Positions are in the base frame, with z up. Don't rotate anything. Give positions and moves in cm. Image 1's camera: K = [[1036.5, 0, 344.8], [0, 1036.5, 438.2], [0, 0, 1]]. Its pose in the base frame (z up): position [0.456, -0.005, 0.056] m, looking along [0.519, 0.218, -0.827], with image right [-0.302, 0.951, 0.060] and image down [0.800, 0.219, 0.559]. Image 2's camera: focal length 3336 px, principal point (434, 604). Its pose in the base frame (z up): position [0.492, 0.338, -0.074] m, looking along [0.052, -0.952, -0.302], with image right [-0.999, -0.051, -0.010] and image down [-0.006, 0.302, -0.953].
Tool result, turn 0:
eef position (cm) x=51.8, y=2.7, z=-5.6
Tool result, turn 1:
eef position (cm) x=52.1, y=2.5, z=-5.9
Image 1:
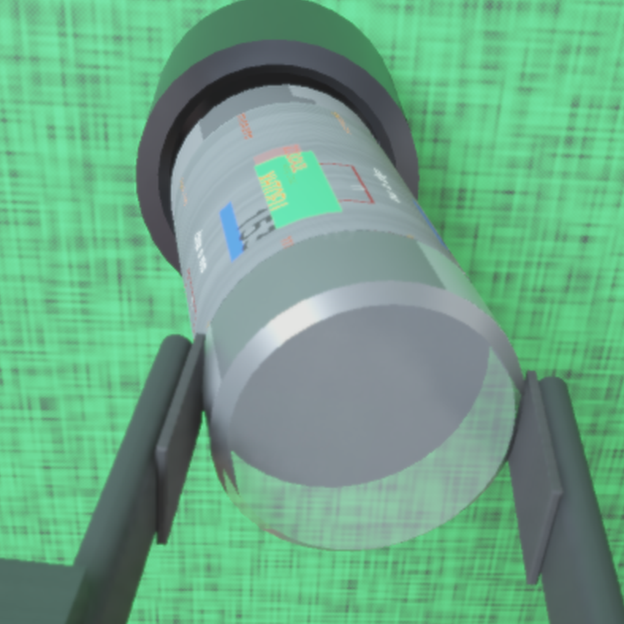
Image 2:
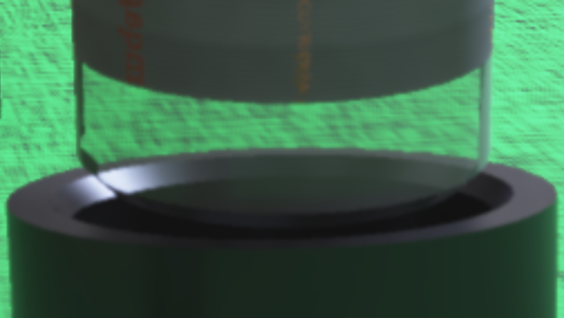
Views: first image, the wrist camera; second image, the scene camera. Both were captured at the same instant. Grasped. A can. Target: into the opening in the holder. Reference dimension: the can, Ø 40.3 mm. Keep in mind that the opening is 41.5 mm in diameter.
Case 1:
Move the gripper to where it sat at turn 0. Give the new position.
x=51.8, y=2.7, z=-5.6
